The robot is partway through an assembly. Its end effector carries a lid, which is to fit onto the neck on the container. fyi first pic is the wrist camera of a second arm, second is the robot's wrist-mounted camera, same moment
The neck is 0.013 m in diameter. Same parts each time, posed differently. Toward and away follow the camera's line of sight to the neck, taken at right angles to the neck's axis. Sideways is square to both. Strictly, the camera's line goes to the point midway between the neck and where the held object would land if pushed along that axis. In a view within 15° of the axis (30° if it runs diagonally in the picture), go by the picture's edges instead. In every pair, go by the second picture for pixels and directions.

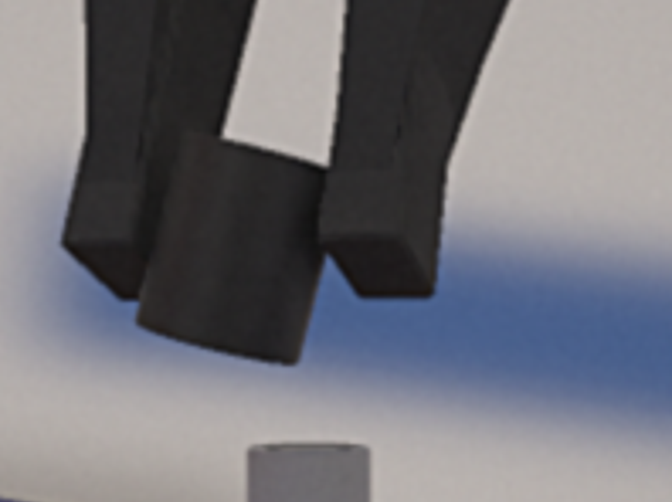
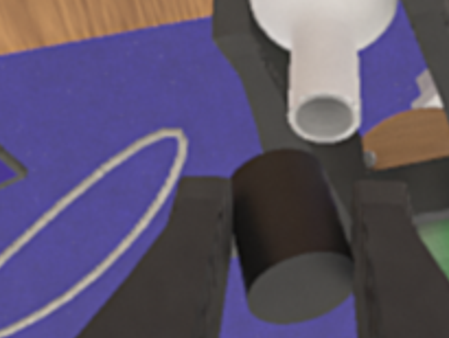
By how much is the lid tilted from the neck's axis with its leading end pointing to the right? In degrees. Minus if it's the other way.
-15
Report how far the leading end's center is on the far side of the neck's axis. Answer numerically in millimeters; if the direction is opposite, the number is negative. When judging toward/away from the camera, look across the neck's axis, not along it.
+5
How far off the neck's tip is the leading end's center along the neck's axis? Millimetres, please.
11 mm

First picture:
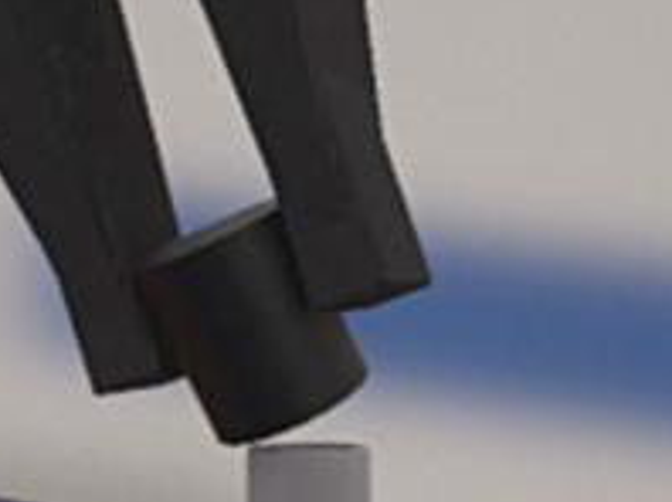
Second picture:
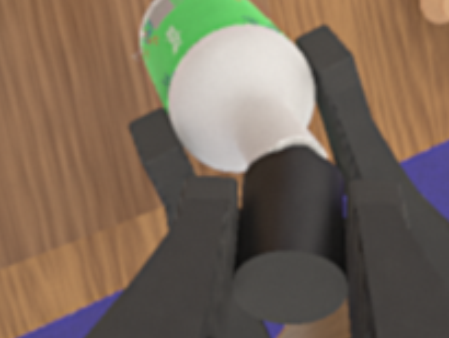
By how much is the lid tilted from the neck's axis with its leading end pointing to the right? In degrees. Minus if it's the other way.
+27
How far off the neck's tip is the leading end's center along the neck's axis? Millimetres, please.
4 mm

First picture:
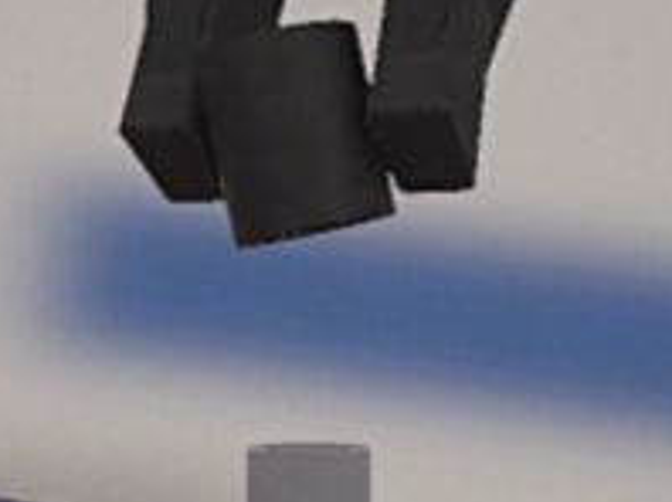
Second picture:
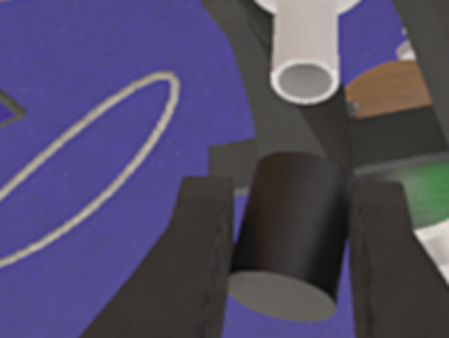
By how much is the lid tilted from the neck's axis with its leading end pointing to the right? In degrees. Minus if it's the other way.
+11
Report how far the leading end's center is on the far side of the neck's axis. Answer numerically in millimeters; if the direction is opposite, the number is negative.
-2
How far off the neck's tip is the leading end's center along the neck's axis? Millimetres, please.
23 mm
